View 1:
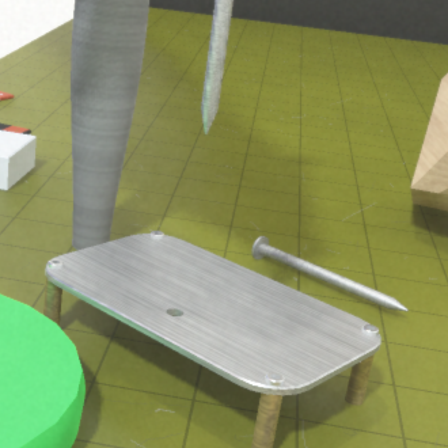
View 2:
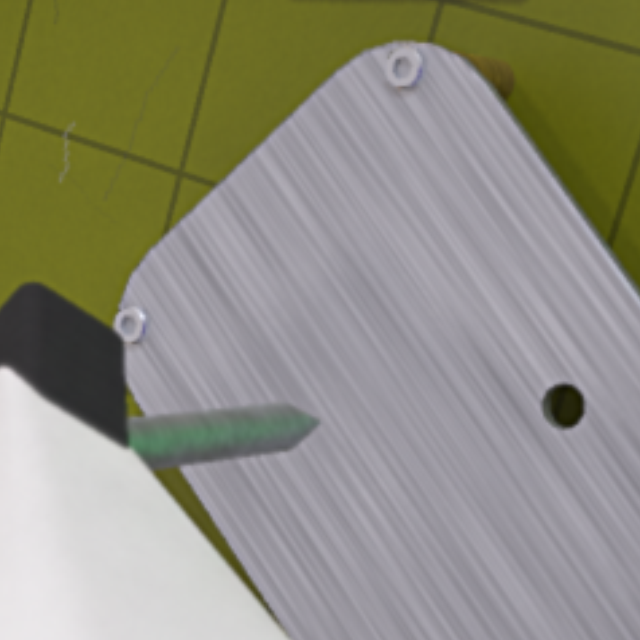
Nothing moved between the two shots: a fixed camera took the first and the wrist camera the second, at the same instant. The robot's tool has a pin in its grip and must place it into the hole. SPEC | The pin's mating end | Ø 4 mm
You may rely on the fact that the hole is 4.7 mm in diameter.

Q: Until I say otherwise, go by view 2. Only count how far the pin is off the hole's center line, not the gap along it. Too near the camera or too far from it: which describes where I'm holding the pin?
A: Too far from it.
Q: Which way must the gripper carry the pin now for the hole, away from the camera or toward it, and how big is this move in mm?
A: Toward the camera, 1.3 mm.
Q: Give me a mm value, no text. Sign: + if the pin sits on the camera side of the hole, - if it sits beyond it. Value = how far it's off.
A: -1.3
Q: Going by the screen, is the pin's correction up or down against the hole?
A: The correction is down on the screen.
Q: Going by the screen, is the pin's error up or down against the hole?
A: The error is up on the screen.
